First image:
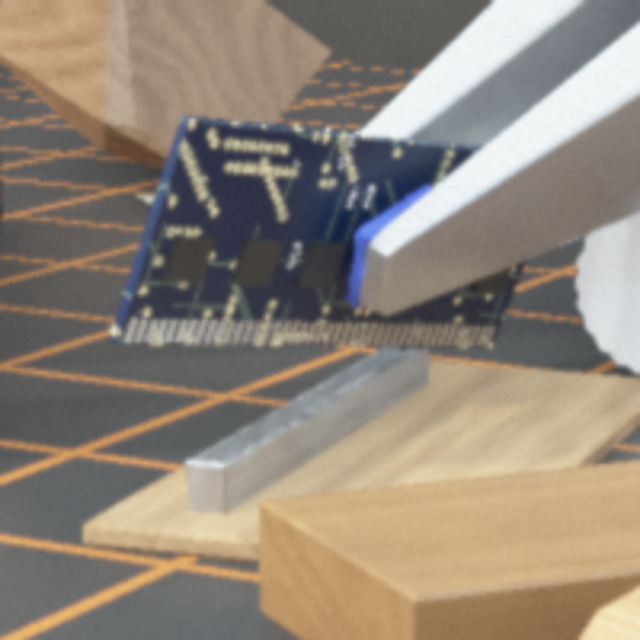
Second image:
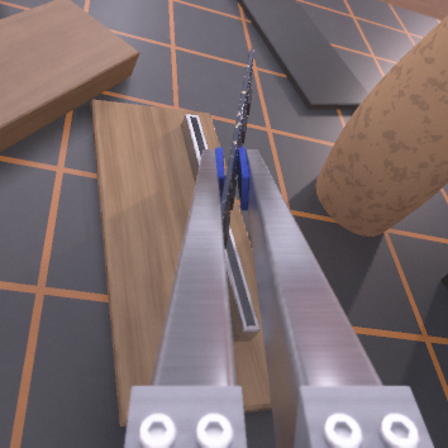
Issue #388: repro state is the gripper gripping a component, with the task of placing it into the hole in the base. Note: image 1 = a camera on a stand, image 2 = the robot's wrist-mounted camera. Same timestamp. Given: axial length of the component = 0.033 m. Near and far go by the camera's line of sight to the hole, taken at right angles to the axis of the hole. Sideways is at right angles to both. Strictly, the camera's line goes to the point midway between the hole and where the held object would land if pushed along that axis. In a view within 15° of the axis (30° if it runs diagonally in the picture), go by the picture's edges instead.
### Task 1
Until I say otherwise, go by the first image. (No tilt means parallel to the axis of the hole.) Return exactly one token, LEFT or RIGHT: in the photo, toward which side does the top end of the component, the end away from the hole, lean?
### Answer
RIGHT

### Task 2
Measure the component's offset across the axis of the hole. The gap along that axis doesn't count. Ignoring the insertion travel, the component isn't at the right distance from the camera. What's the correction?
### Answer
Bring it closer to the camera.

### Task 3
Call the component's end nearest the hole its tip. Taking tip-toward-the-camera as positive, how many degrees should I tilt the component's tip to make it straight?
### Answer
7 degrees
